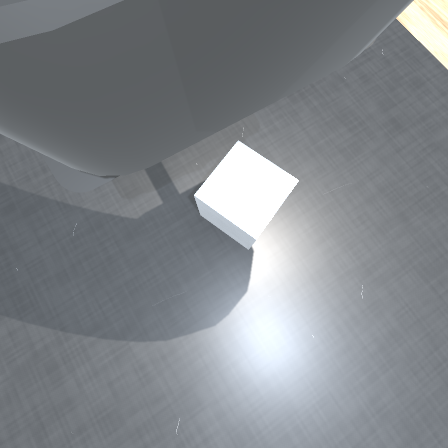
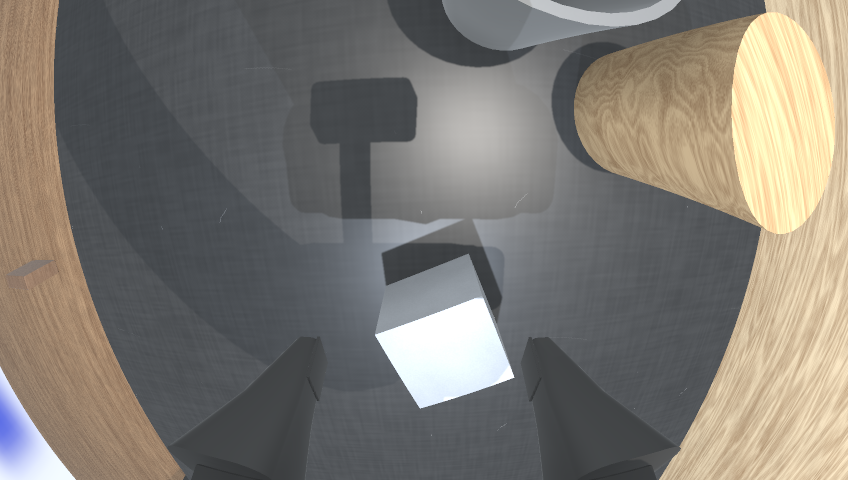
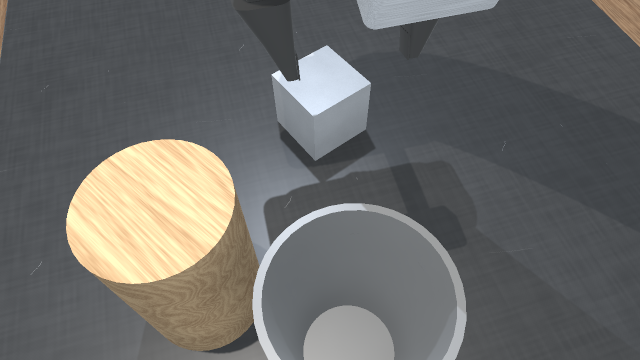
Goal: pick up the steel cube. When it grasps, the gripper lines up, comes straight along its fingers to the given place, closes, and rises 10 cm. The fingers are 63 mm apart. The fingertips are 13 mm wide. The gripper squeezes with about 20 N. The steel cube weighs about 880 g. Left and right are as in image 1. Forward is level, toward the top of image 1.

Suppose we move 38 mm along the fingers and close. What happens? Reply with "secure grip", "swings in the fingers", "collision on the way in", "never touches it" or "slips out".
never touches it
